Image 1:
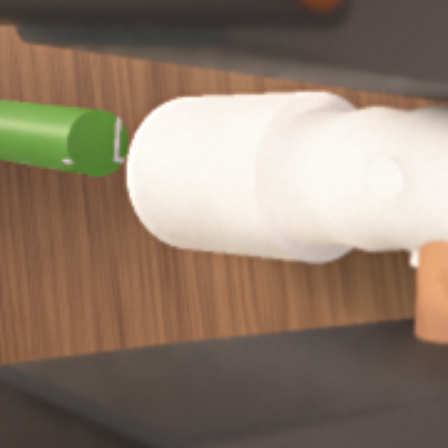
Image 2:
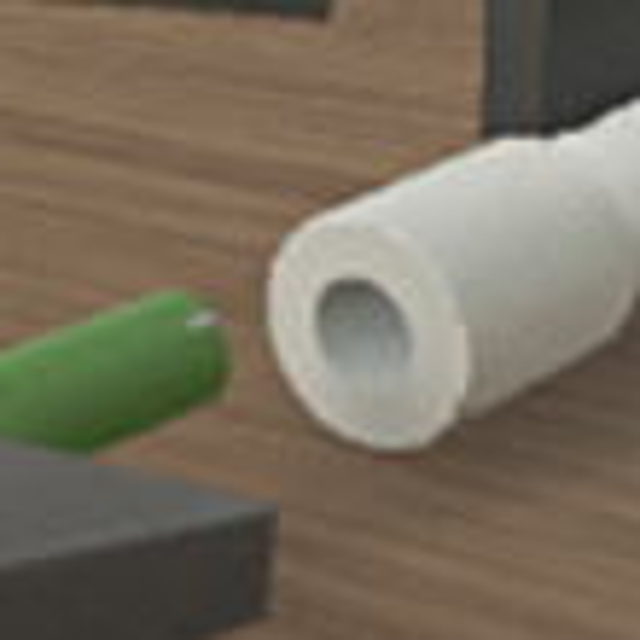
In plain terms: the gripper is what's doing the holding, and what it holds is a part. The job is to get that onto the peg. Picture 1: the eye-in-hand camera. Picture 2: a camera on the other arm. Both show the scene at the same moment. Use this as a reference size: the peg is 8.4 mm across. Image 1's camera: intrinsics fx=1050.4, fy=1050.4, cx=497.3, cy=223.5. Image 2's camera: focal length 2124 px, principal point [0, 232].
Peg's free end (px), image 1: [98, 143]
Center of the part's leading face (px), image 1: [193, 173]
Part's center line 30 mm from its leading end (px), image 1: [372, 179]
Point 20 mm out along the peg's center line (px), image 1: [193, 156]
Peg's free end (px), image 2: [186, 348]
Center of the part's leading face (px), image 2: [362, 334]
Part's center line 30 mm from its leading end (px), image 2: [588, 222]
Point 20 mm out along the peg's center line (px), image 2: [381, 269]
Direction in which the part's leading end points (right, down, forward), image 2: [-0.73, 0.28, -0.63]
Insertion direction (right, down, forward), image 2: [-0.77, 0.26, -0.58]
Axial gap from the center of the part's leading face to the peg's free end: 15.7 mm
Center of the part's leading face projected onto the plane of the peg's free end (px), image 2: [208, 400]
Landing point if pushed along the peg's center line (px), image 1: [120, 161]
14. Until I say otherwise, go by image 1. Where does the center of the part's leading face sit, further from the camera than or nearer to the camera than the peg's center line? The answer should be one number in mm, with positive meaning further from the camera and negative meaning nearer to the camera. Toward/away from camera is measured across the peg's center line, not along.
3.4
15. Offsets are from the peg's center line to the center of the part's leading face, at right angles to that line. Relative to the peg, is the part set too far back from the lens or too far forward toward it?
Too far back from the lens, 3.4 mm.
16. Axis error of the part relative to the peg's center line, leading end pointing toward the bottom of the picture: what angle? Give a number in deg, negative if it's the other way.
4
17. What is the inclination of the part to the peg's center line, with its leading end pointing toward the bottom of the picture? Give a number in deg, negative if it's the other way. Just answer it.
4
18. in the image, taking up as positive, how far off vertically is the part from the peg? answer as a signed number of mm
-1.9 mm
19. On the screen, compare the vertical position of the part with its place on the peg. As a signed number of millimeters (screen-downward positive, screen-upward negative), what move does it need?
-1.9 mm
